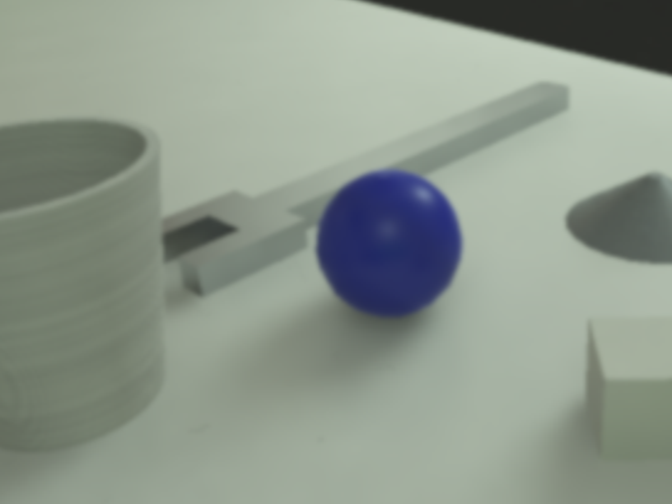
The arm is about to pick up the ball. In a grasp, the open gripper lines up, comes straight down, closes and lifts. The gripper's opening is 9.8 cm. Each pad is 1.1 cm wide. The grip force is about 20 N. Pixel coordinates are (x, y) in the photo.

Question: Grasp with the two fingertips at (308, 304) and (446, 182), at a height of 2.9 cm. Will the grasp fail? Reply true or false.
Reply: false
